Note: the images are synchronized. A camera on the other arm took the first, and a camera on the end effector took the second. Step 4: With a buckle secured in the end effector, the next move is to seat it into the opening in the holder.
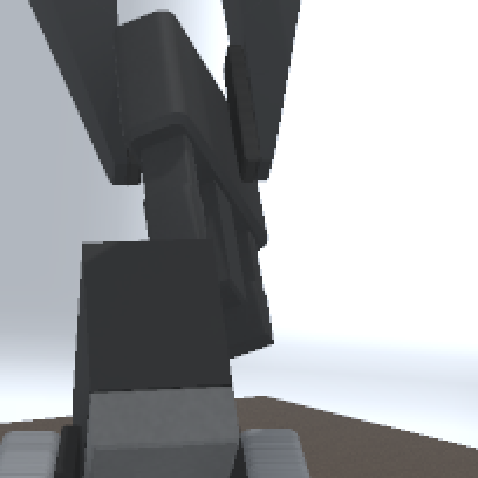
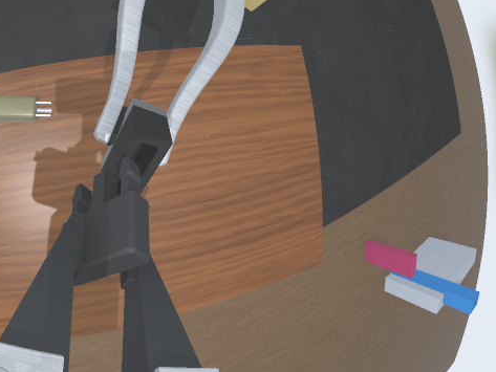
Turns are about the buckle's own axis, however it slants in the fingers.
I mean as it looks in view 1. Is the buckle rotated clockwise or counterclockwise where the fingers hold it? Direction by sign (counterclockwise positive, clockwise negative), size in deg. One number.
28
